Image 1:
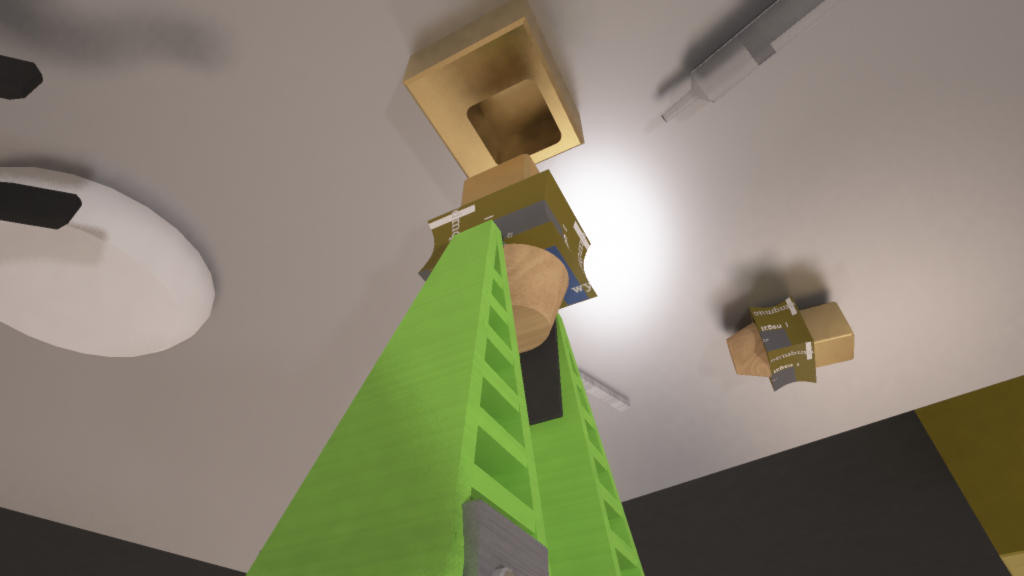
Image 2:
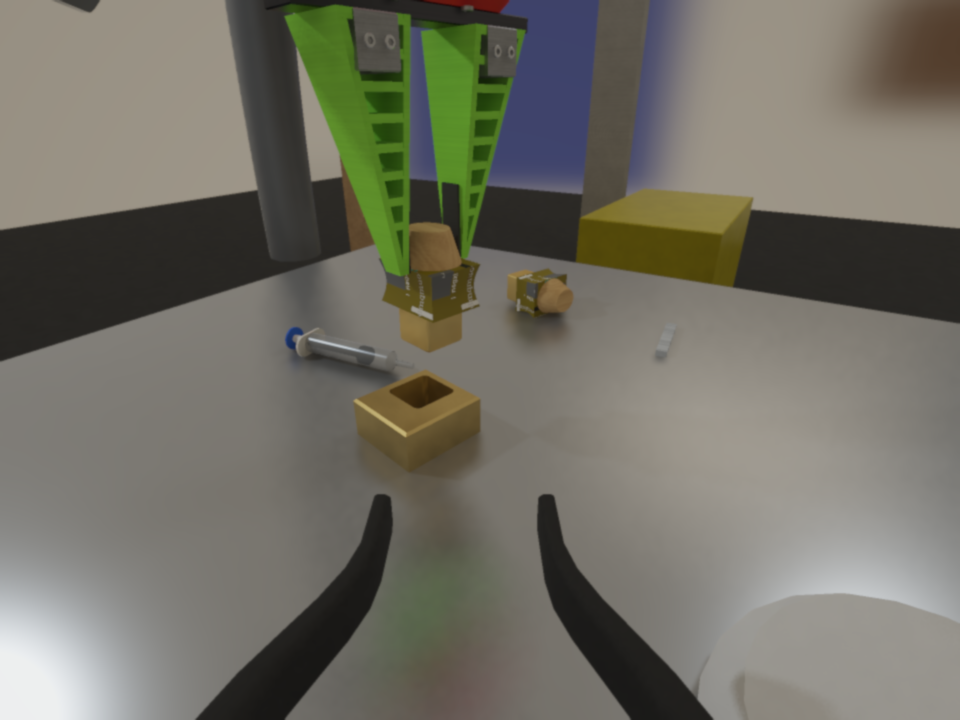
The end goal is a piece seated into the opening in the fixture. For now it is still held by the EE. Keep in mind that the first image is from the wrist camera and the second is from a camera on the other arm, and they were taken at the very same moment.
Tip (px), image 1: [511, 192]
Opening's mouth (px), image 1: [514, 125]
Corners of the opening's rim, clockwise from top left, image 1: [462, 110], [532, 75], [564, 140], [499, 168]
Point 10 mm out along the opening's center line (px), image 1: [515, 141]
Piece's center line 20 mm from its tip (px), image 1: [510, 235]
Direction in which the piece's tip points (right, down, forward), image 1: [0.01, -0.73, 0.68]
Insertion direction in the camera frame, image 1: [0.00, -0.72, 0.70]
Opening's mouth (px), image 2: [421, 391]
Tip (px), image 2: [431, 339]
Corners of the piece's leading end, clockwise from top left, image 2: [400, 338], [433, 327], [461, 339], [428, 353]
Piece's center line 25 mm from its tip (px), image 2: [430, 291]
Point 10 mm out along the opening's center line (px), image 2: [420, 374]
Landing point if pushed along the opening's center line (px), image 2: [434, 390]
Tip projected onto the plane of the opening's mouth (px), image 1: [511, 142]
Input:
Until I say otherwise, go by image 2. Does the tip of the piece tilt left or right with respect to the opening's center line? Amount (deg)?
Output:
1° left
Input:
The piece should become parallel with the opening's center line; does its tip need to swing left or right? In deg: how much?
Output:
1° right
